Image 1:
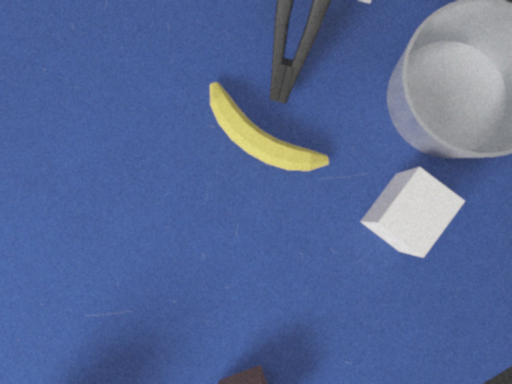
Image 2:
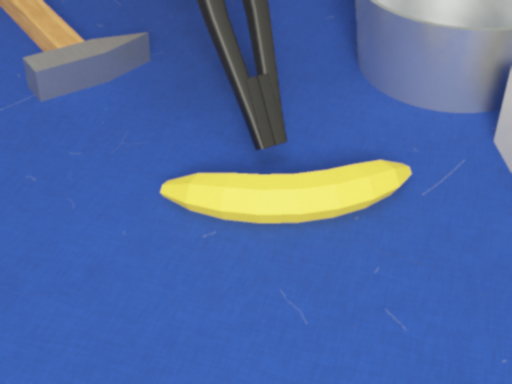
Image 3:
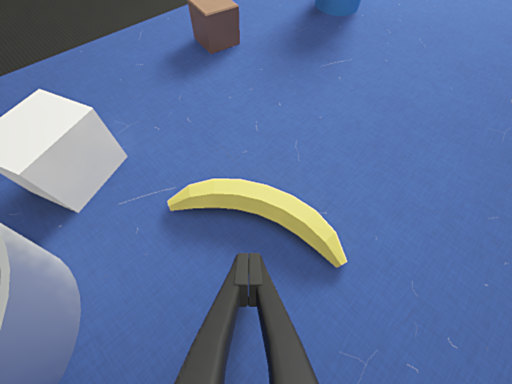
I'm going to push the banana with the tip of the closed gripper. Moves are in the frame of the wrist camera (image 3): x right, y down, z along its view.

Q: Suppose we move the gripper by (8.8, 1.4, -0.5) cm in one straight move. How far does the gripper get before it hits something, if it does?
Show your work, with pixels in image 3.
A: Path of the gripper's tip: (248, 261) to (376, 284)
Height above the table: 1.3 cm to 1.3 cm
Nothing is in the way.
Answer: All the way
